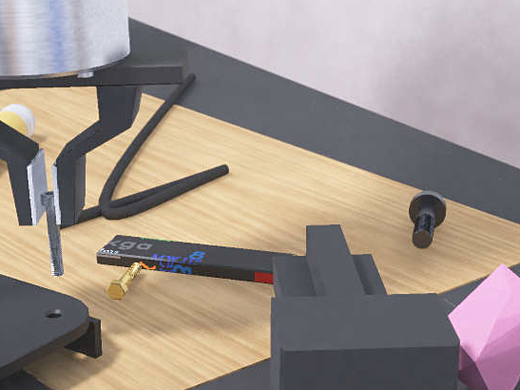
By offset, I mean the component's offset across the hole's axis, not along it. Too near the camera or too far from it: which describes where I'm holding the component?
Too far from it.
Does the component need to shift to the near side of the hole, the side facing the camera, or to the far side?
near
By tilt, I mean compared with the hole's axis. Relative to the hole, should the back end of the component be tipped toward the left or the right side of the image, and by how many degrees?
Toward the right side, 2 degrees
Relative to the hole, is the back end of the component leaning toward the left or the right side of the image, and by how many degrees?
Toward the left side, 2 degrees
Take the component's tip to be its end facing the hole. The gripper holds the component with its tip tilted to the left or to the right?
The tip is tilted to the right.
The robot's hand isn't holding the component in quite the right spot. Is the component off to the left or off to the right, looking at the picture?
It's off to the right.
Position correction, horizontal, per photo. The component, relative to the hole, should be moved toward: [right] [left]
Left
